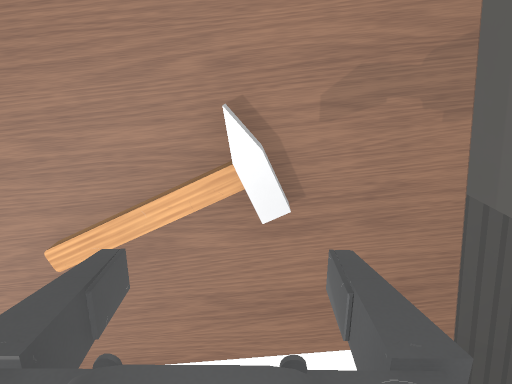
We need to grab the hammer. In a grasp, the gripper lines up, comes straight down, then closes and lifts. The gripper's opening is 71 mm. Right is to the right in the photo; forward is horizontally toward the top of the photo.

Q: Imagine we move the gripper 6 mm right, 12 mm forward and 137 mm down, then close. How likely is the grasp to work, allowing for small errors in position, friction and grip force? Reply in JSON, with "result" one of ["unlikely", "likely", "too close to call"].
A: {"result": "unlikely"}

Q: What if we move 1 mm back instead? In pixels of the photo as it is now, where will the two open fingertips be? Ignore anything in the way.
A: (128, 271) and (326, 272)

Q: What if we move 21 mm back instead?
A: (134, 318) and (323, 319)

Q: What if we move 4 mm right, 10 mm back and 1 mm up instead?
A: (141, 293) and (337, 294)

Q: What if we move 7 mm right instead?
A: (148, 268) and (346, 269)

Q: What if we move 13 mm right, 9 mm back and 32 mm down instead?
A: (184, 249) and (341, 249)

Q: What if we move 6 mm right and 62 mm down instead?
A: (181, 209) and (315, 210)
